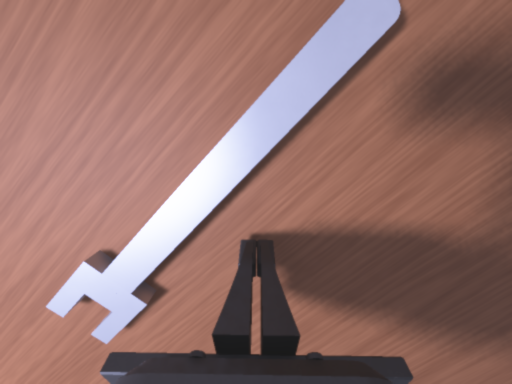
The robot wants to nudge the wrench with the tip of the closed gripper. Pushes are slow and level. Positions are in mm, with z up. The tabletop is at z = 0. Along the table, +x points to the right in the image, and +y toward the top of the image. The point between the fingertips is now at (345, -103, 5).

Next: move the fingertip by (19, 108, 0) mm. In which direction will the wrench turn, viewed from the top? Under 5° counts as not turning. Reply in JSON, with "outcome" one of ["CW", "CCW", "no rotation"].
{"outcome": "CCW"}
